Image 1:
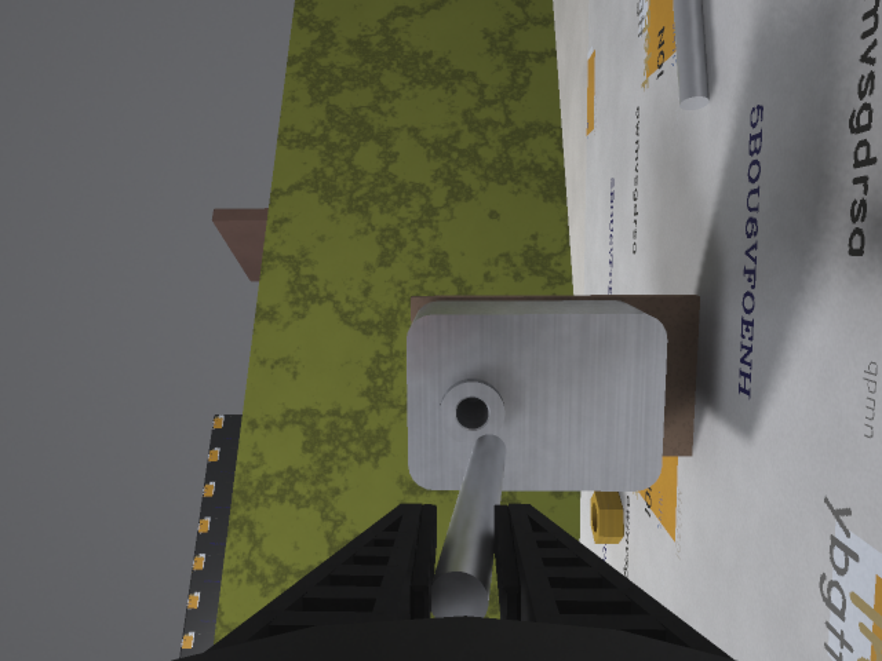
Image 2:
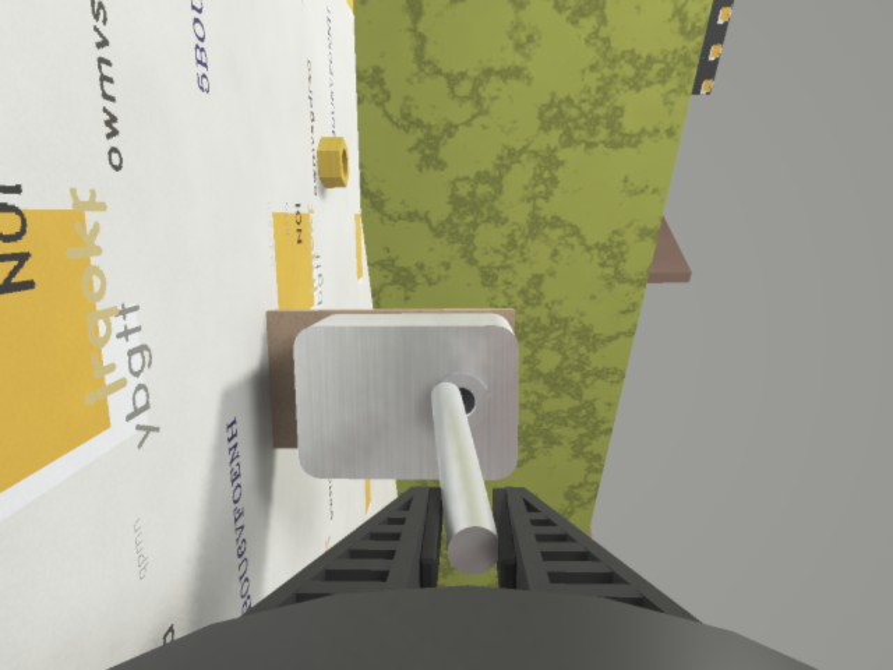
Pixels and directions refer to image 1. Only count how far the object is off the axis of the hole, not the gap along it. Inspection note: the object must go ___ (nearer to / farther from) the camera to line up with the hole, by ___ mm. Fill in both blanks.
Nearer to, 5.2 mm
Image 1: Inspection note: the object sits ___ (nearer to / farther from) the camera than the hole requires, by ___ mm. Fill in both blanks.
Farther from, 5.2 mm
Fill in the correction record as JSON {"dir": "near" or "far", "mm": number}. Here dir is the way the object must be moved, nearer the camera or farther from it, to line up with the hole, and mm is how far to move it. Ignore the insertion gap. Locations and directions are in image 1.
{"dir": "near", "mm": 5.2}
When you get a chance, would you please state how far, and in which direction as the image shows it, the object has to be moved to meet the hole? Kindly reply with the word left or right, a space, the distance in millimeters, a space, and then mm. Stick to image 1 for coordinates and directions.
left 3.3 mm
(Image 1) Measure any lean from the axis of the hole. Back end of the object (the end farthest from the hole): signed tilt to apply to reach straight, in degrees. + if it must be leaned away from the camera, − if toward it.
4°
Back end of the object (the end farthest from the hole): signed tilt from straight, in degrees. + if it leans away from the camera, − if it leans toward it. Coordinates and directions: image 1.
-4°
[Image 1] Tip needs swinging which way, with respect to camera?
Toward the camera.
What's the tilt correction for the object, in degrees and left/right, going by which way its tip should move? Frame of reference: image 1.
5° left
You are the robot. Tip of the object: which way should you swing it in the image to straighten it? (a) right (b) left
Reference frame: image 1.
b
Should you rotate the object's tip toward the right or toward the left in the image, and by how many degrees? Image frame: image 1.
Toward the left, 5°
